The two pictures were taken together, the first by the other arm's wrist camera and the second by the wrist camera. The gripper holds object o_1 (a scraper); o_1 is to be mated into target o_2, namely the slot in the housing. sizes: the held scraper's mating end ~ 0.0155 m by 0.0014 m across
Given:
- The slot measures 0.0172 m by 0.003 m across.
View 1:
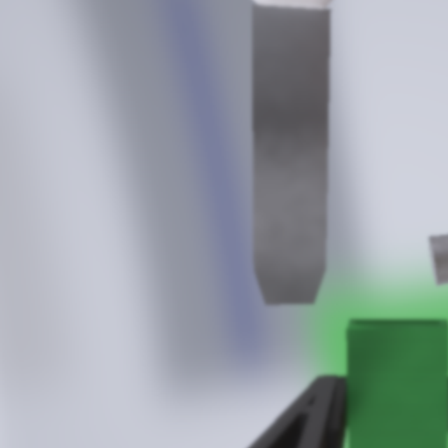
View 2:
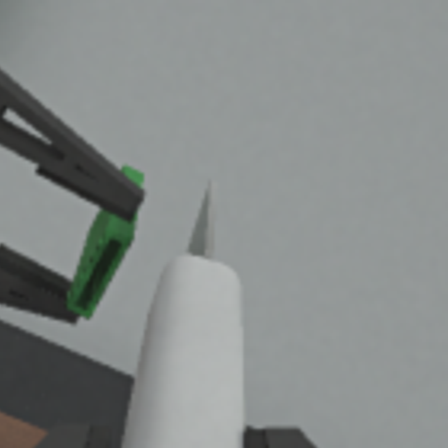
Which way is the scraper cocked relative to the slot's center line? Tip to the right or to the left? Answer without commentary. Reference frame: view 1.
Left
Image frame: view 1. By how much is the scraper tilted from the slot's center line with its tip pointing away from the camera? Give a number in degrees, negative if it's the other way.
1
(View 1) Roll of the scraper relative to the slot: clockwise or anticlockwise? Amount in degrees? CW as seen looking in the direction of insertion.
Anticlockwise, 11°
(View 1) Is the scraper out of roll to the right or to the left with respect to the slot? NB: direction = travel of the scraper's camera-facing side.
Right
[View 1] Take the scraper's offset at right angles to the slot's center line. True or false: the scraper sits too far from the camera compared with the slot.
True
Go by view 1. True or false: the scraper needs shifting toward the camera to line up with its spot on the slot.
True
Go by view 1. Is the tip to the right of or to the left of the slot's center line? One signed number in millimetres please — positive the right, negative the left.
-22.4
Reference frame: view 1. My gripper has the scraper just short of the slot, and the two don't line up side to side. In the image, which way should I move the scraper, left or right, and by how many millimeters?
Right, 22.4 mm
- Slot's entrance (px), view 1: (397, 322)
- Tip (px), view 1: (289, 304)
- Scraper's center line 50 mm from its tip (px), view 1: (291, 66)
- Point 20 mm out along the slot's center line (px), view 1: (397, 223)
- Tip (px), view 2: (202, 206)
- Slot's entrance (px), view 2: (98, 274)
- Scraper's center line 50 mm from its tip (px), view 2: (196, 280)
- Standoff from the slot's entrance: 0.4 mm
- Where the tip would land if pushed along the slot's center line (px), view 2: (202, 206)
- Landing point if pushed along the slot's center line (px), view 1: (289, 306)
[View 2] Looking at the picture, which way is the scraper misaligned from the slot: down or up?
Up
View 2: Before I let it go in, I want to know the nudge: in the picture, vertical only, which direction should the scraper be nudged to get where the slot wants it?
Down
